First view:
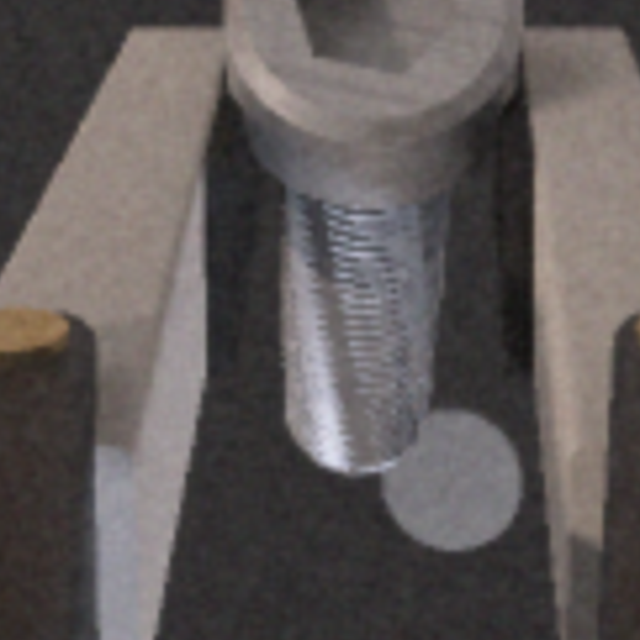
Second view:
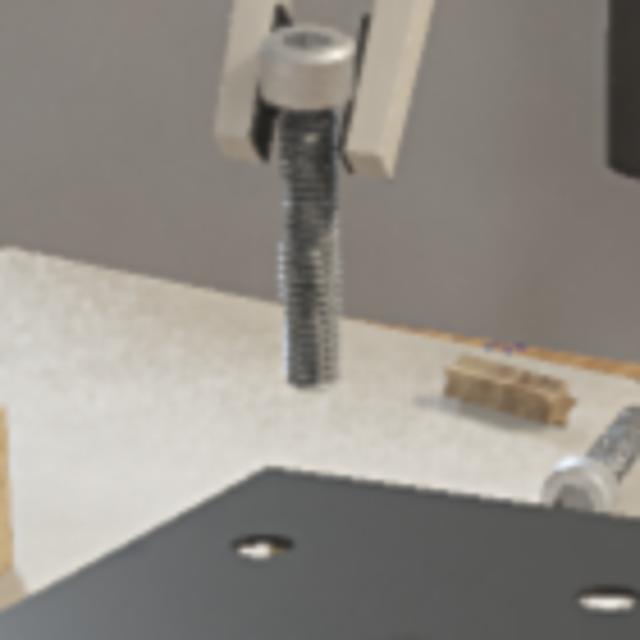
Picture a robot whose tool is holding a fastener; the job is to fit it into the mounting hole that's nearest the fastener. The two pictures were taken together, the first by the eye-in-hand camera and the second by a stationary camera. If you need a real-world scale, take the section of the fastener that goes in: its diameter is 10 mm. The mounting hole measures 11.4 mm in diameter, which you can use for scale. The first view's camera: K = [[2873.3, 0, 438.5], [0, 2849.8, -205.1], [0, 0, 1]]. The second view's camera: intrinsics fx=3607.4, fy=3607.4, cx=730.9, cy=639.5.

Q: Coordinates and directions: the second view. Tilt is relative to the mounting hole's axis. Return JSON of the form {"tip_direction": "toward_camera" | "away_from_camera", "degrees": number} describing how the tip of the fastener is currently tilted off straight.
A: {"tip_direction": "away_from_camera", "degrees": 10.3}
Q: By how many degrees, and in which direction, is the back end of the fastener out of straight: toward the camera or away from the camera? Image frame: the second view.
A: 10.3°, toward the camera
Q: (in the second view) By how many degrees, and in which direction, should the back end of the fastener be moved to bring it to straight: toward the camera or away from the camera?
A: 10.3°, away from the camera
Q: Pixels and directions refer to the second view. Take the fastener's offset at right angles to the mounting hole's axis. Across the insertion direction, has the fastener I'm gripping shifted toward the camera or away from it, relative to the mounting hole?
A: It has shifted toward the camera.
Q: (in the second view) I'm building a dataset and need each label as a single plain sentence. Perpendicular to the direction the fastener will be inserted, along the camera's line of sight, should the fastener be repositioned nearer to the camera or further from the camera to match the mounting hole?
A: It should be repositioned further from the camera.
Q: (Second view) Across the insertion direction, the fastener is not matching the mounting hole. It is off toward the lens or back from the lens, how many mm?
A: Toward the lens, 3 mm.
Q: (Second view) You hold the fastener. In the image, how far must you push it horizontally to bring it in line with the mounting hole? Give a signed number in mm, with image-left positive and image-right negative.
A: +9 mm
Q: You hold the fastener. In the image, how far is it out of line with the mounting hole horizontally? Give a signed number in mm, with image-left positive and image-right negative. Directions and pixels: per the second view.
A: -9 mm
